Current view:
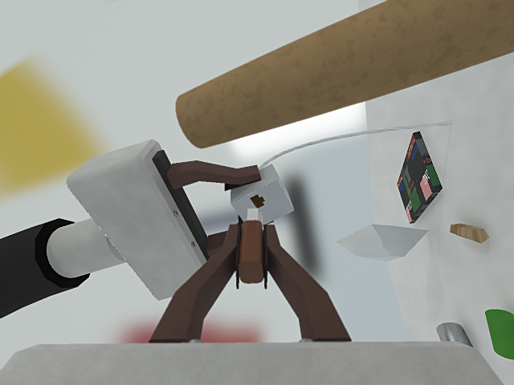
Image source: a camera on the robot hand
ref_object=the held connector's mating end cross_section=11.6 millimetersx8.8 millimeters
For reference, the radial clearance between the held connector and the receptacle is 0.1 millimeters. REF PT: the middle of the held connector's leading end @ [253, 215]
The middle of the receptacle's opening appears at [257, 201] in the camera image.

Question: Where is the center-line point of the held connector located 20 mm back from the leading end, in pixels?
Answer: [252, 235]

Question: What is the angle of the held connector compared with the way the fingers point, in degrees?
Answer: 2

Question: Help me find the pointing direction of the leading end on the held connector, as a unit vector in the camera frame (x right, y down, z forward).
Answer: [0.01, -0.53, 0.85]

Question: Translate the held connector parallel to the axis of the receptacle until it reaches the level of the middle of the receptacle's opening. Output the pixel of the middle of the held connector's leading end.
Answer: [251, 193]

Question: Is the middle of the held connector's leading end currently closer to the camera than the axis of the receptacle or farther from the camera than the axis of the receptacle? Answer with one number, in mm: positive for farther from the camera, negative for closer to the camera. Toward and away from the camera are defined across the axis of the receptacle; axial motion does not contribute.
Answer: -8

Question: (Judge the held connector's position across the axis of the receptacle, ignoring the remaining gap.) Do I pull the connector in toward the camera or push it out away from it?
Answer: Push it out away from the camera, 8 mm.

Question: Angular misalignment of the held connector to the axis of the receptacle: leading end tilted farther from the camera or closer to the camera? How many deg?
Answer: 1° closer

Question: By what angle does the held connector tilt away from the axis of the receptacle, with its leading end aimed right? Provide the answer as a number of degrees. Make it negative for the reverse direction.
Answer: 6

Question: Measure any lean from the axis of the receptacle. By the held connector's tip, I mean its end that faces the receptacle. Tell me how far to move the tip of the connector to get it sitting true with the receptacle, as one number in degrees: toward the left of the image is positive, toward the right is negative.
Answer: 6°

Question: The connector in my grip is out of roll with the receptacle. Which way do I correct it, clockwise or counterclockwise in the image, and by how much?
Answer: Counterclockwise, by 23°.

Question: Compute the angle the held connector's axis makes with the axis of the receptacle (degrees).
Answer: 6
